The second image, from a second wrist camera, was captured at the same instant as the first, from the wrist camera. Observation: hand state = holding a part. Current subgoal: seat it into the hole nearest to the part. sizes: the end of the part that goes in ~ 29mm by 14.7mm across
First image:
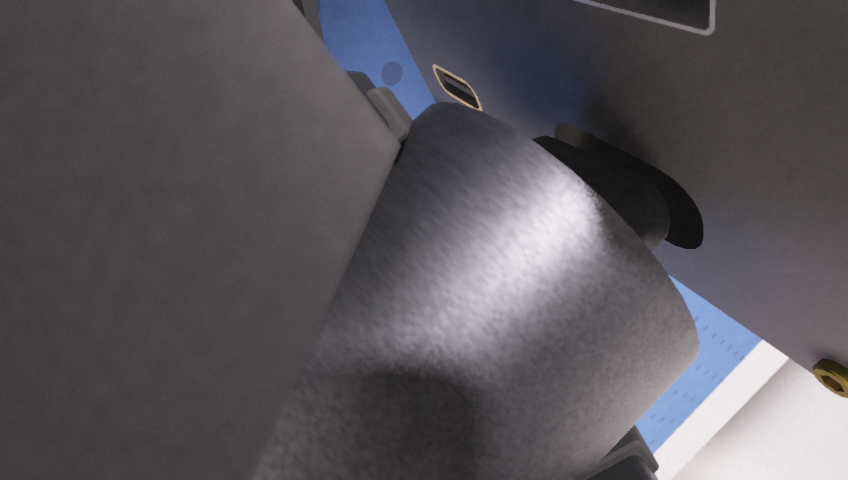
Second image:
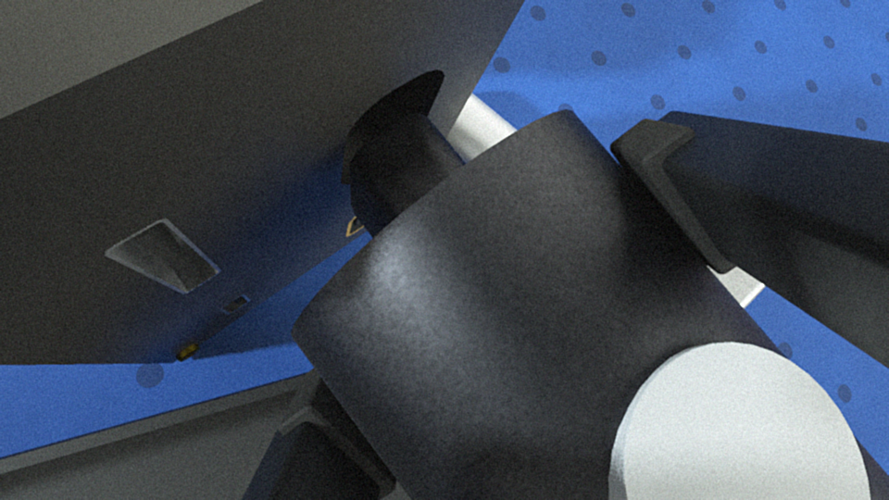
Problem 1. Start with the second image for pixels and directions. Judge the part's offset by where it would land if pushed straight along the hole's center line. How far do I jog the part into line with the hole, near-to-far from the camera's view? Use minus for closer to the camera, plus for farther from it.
+1 mm
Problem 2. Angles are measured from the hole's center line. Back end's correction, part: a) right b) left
b
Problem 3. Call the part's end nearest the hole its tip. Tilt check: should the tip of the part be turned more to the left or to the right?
right
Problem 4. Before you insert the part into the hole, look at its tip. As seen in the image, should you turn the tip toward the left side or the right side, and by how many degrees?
The right side, 2 degrees
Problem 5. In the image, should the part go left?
No
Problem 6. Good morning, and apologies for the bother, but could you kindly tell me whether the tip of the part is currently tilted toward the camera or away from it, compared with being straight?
Away
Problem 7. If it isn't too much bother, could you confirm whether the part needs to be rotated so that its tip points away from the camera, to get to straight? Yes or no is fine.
No
